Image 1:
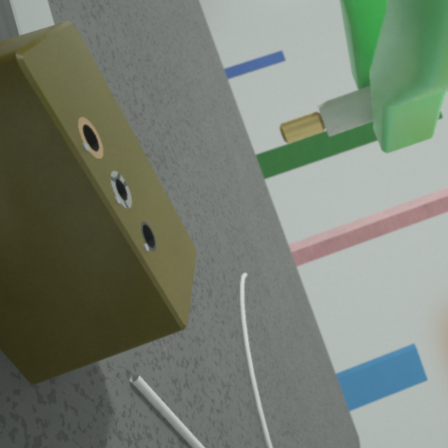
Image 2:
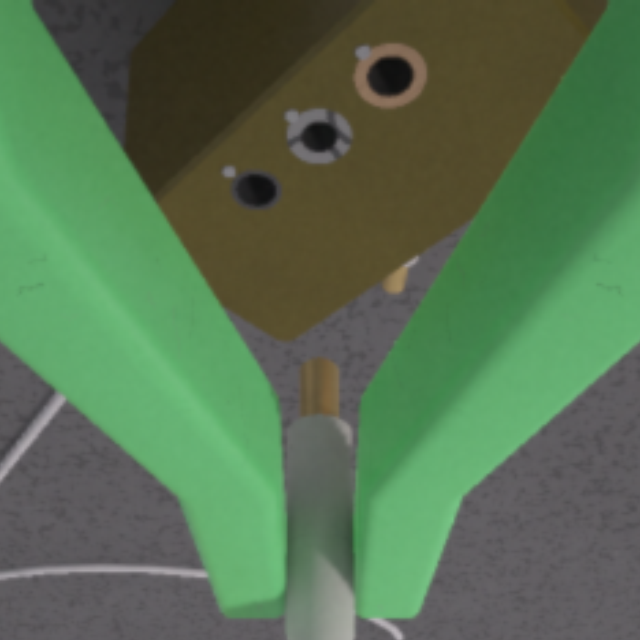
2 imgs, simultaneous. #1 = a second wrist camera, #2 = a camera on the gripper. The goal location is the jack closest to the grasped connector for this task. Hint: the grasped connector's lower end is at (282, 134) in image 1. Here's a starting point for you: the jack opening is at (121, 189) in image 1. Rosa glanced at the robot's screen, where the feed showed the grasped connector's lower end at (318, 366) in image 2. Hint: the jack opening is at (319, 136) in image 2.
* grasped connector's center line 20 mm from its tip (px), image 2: (319, 491)
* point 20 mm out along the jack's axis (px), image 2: (319, 243)
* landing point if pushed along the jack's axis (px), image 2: (318, 132)

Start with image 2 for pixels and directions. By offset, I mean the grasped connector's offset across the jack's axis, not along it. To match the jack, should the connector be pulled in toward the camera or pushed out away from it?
Pushed out

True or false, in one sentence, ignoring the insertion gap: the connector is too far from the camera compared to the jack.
False, it is not too far from the camera.
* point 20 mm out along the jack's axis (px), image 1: (199, 163)
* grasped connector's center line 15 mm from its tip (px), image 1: (337, 115)
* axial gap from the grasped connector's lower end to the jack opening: 42 mm
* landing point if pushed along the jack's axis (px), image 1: (119, 189)

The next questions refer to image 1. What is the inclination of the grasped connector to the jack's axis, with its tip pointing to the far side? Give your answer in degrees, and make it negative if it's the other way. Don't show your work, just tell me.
1
